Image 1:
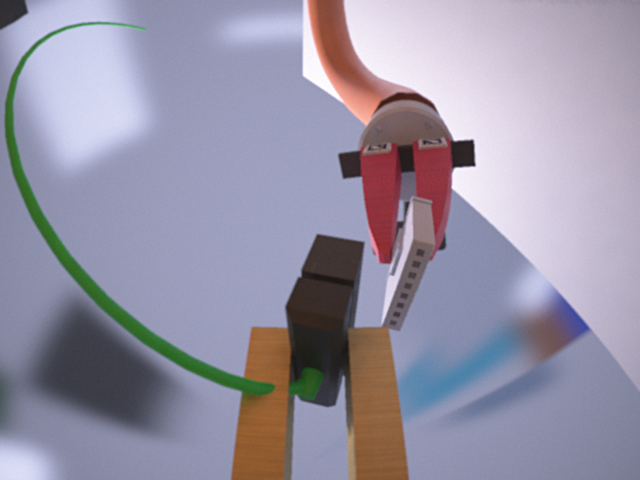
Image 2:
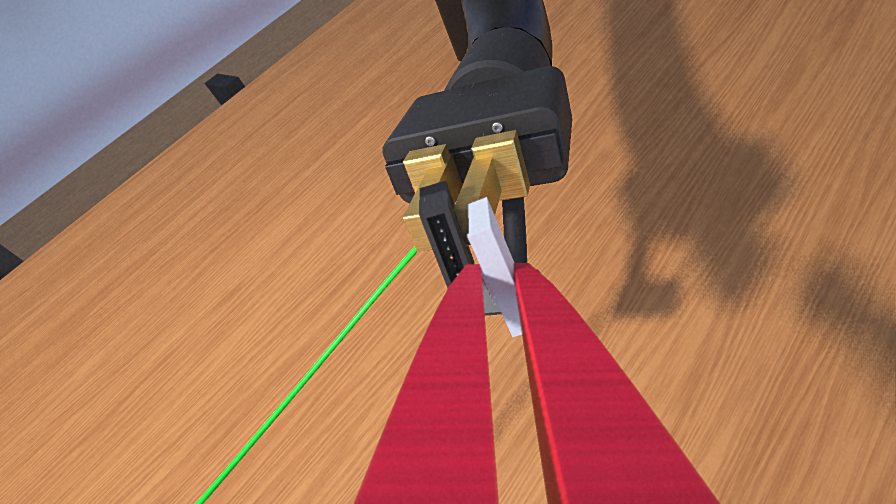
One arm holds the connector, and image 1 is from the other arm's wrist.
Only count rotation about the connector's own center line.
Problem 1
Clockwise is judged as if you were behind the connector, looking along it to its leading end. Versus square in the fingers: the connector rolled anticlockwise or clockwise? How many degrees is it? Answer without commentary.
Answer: 21 deg anticlockwise
